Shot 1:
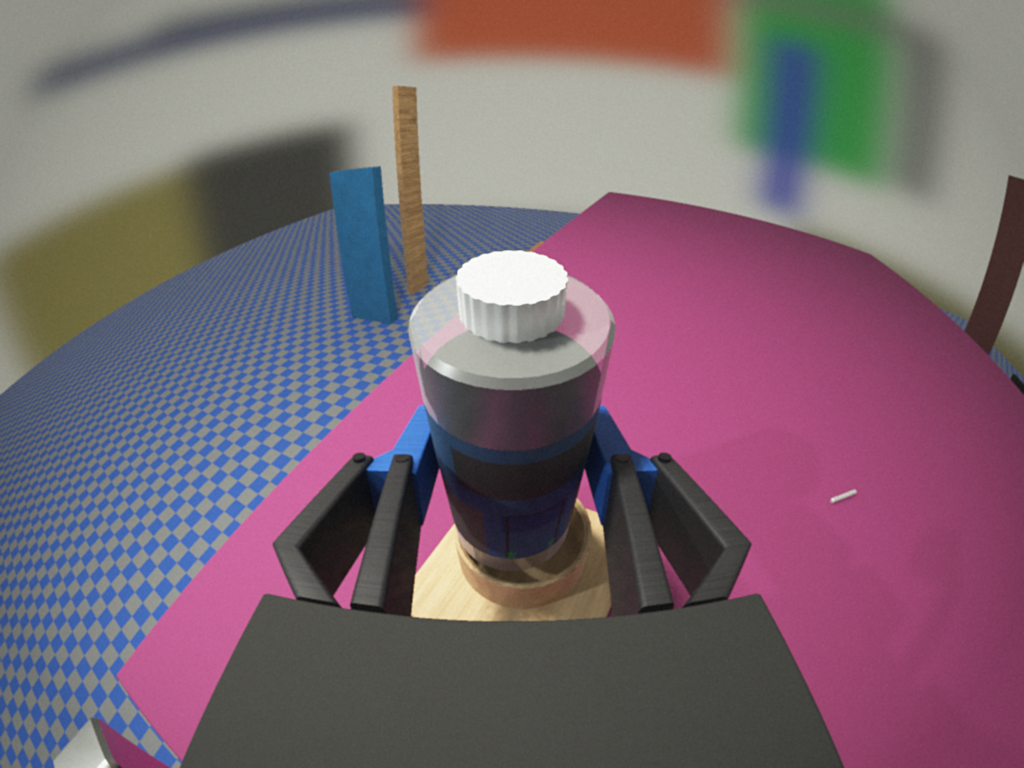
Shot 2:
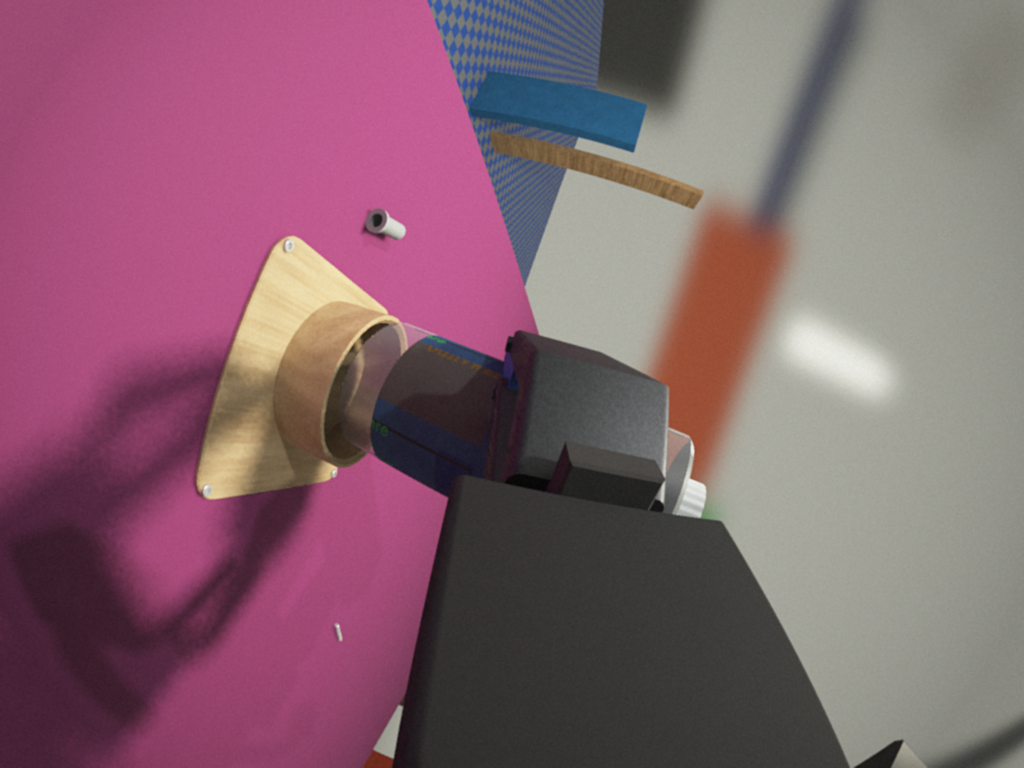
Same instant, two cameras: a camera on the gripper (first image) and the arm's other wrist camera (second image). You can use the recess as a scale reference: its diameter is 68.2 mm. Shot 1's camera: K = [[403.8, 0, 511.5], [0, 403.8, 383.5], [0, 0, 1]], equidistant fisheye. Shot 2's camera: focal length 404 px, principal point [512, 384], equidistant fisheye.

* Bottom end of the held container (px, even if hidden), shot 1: [512, 519]
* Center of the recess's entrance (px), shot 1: [523, 526]
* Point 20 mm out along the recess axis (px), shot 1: [524, 504]
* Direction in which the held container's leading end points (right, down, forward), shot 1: [0.00, 0.71, 0.70]
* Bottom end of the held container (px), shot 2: [381, 384]
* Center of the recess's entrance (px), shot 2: [369, 393]
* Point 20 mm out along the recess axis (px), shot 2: [406, 408]
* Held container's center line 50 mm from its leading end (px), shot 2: [473, 428]
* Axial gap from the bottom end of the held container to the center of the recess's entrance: 5 mm
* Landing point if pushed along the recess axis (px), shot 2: [373, 381]
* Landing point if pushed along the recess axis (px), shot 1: [511, 524]

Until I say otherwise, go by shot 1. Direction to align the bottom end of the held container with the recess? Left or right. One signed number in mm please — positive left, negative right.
-6

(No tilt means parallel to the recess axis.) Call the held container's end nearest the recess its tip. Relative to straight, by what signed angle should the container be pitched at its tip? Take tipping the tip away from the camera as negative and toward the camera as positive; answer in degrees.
+9.3°

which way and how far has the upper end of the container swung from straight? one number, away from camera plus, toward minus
-9.3°

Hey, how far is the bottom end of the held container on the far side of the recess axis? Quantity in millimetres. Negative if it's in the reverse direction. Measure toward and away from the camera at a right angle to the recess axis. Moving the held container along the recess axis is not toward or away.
1

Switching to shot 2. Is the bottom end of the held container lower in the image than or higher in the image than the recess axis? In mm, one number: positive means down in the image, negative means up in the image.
-6

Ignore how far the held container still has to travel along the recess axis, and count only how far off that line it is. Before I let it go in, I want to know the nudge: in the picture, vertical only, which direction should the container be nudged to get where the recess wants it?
Down
